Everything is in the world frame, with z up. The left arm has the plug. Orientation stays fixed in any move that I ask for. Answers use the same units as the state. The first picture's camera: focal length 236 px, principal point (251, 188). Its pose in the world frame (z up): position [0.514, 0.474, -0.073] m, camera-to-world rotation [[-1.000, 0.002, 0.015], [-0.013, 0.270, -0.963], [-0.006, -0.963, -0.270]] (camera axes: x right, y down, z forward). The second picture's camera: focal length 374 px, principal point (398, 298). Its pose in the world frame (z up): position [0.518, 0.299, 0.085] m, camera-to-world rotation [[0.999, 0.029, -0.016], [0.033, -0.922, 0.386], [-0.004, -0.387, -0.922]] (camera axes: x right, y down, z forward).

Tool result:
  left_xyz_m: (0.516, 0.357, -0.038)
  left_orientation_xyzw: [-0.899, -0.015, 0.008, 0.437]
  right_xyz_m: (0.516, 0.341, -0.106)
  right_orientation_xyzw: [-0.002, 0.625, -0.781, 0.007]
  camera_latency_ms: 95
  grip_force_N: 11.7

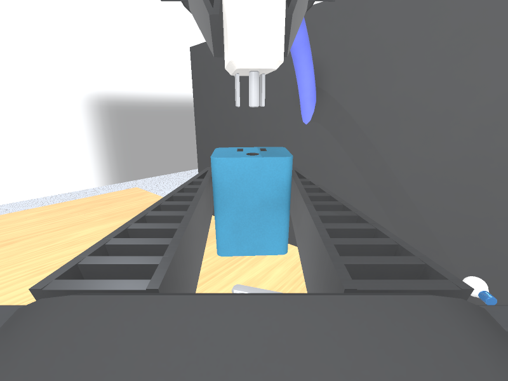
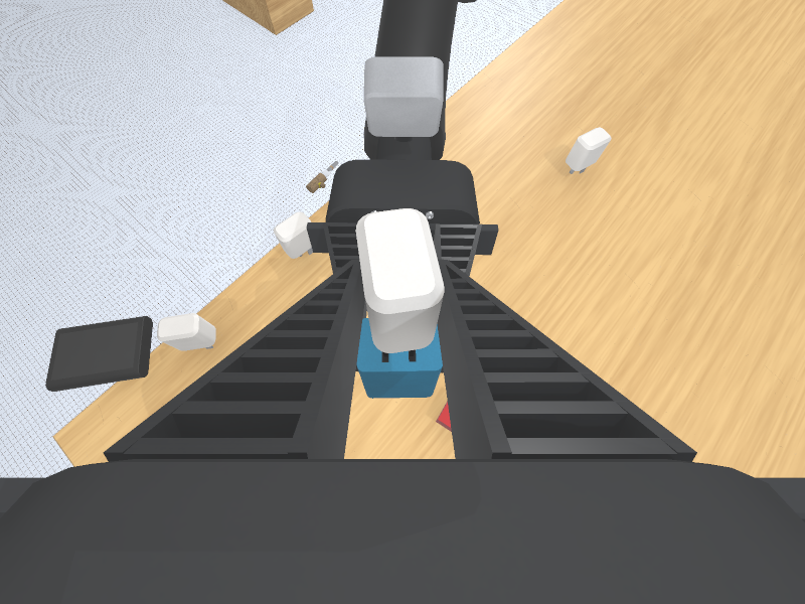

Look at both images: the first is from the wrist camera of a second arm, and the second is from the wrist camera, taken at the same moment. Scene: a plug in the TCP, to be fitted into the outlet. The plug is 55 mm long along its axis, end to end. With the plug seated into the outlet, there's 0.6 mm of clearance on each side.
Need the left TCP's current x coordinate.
0.516
